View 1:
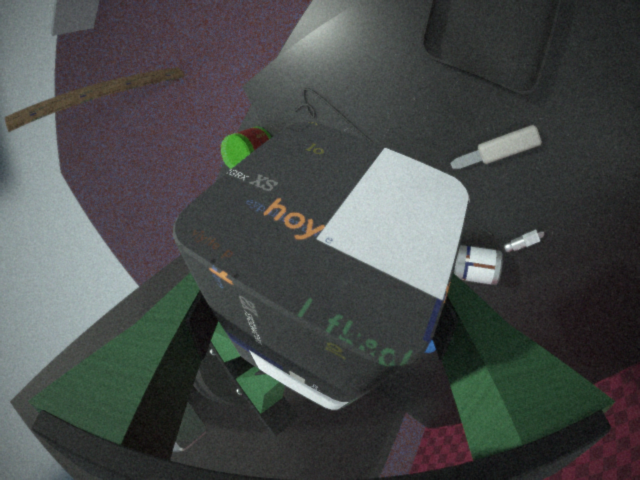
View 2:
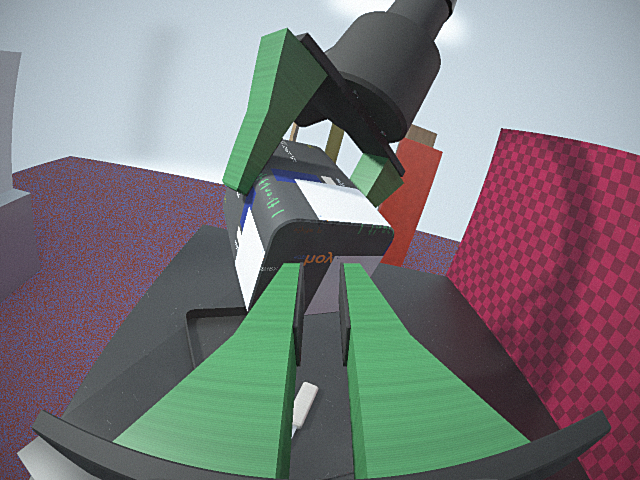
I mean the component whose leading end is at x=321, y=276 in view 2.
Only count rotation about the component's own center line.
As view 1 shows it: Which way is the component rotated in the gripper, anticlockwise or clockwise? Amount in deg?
Clockwise, 29 degrees
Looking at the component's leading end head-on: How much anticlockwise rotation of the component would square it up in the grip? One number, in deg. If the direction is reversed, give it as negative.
-29
